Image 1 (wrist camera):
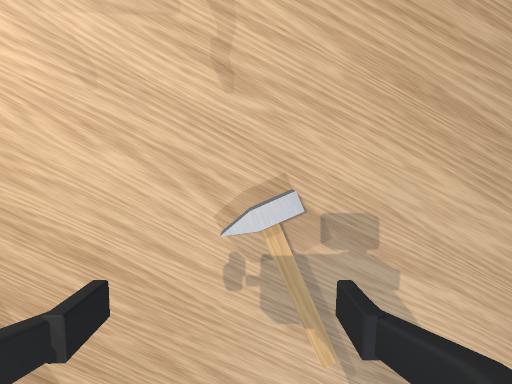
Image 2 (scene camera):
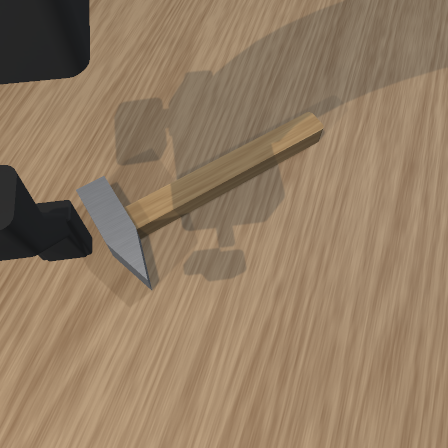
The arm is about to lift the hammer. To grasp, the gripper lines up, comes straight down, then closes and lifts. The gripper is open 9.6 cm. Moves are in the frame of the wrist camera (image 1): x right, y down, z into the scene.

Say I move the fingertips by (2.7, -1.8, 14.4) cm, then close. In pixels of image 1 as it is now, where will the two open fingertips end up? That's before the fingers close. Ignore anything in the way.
(222, 218) and (316, 219)

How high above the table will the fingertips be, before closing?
0.8 cm

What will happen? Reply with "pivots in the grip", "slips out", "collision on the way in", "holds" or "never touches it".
holds
